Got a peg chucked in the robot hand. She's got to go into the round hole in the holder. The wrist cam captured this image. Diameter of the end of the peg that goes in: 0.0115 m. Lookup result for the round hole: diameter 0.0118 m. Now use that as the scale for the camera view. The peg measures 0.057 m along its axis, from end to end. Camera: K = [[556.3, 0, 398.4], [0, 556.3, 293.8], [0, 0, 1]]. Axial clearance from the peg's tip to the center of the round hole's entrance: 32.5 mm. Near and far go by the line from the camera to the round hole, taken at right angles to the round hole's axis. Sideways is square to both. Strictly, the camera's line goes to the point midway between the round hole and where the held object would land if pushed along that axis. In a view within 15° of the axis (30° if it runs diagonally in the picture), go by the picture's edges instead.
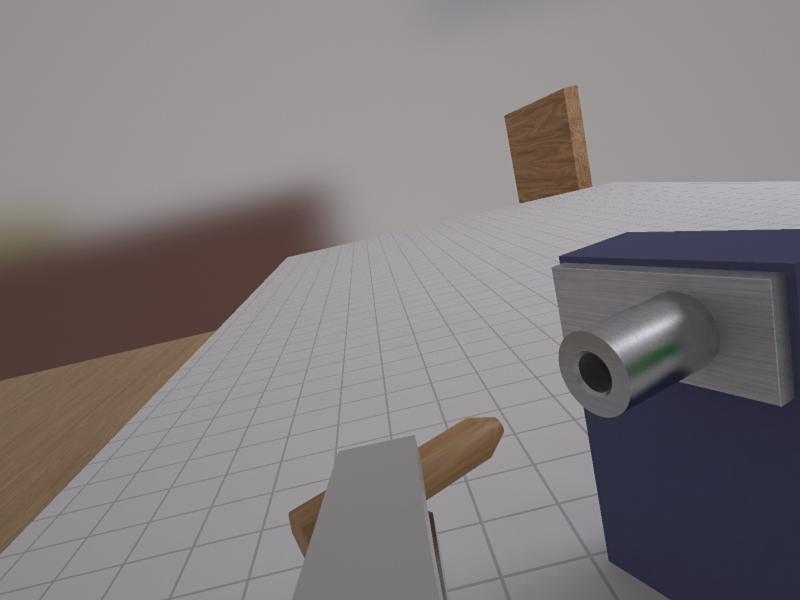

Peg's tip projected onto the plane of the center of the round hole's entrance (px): (585, 381)
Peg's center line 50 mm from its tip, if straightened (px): (322, 513)

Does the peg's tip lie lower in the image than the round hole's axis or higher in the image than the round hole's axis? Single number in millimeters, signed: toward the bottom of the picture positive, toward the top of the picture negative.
0.9

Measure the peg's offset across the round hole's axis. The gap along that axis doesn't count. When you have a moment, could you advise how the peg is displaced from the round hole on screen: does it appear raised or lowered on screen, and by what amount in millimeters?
Lowered, 0.9 mm
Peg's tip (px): (497, 425)
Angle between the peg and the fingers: 60°
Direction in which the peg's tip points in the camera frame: [0.82, -0.36, 0.45]
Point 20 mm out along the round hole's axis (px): (538, 400)

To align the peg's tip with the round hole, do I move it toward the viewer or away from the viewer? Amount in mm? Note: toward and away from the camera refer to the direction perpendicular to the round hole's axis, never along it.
Toward, 3.9 mm

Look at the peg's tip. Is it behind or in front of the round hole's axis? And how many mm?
Behind, 3.9 mm
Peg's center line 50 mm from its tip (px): (330, 531)
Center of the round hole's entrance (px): (592, 374)
